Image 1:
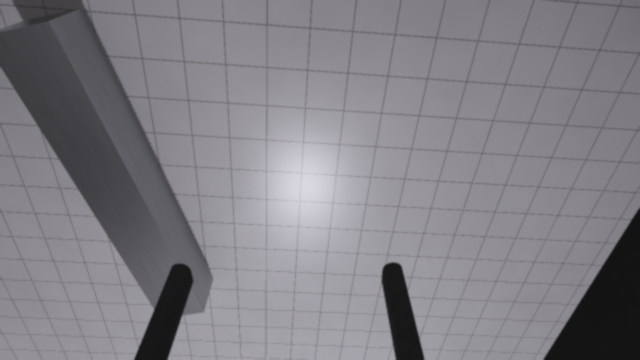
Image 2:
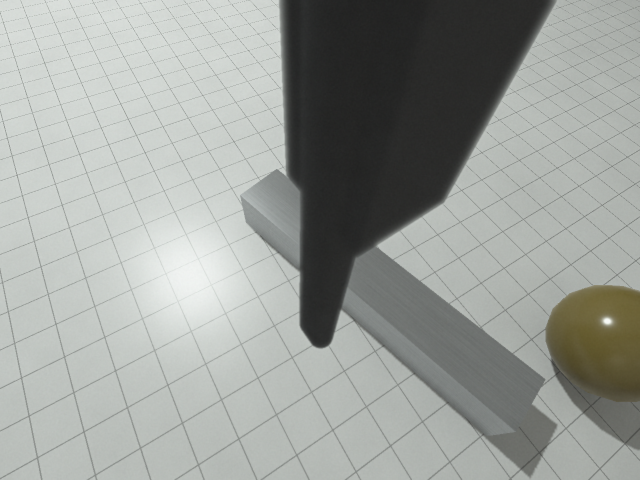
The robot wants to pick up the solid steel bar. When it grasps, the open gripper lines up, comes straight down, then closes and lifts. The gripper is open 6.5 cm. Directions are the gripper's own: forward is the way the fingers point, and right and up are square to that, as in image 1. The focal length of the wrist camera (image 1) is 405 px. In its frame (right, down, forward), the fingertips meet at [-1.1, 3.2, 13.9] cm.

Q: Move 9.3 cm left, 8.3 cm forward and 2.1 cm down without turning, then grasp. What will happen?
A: It slips out of the fingers as they lift.
